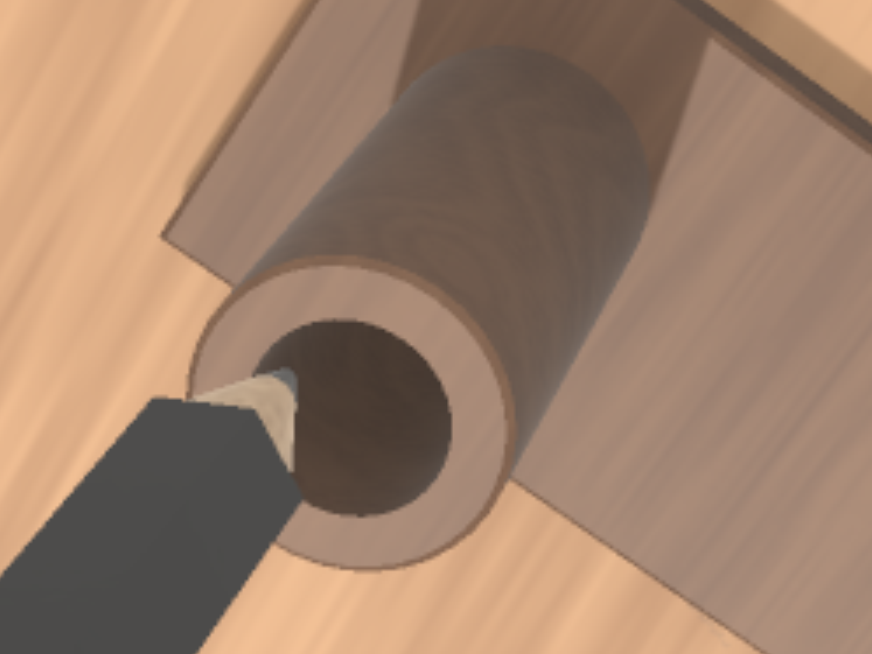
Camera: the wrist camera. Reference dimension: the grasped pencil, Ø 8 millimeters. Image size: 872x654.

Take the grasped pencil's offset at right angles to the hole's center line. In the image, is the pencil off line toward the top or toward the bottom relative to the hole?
Toward the top

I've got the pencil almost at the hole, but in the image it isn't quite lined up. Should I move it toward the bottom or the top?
bottom

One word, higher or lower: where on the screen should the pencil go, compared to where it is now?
lower
